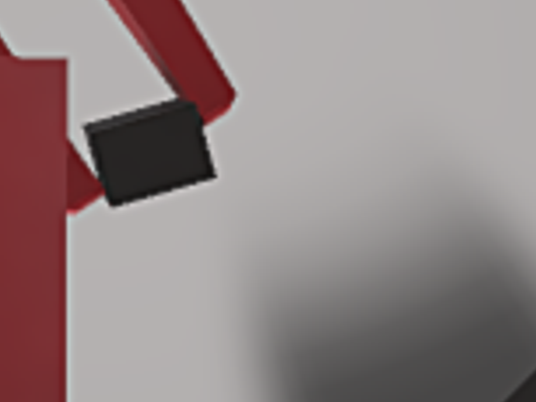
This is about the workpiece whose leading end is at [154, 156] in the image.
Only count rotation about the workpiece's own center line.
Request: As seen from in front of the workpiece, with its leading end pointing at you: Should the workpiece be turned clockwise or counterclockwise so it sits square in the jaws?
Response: counterclockwise
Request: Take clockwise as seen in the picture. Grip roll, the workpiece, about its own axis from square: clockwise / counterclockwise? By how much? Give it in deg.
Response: clockwise, 17.5°
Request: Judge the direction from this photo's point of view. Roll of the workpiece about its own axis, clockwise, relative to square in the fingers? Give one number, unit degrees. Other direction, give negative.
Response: 17.5
